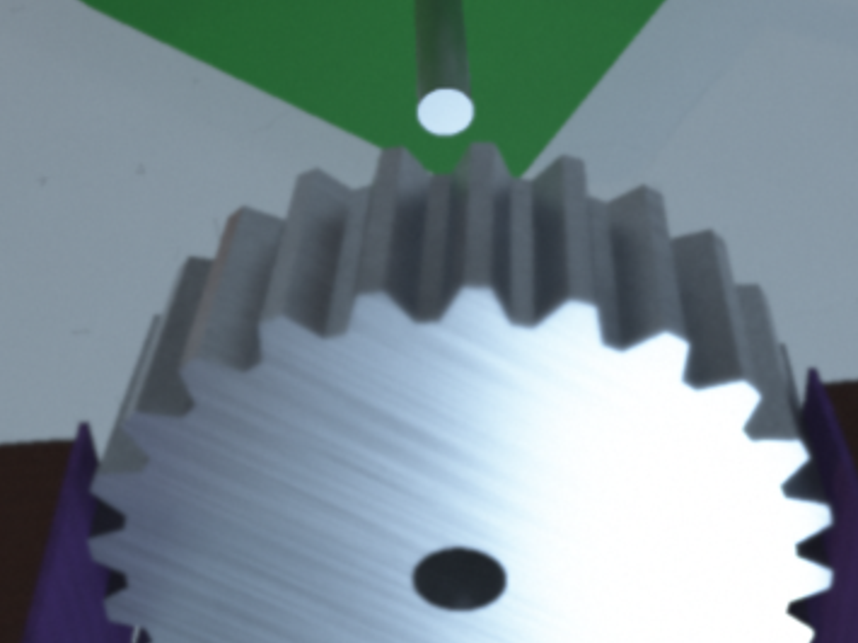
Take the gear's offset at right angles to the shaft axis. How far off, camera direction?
3.5 mm too close to the camera.
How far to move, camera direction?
3.5 mm away from the camera.
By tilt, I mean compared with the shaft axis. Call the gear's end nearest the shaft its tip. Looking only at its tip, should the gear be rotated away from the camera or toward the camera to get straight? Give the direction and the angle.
Toward the camera, 3°
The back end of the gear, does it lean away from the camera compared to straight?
No
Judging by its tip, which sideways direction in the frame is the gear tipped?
Right
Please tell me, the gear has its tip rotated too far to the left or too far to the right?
Too far to the right.
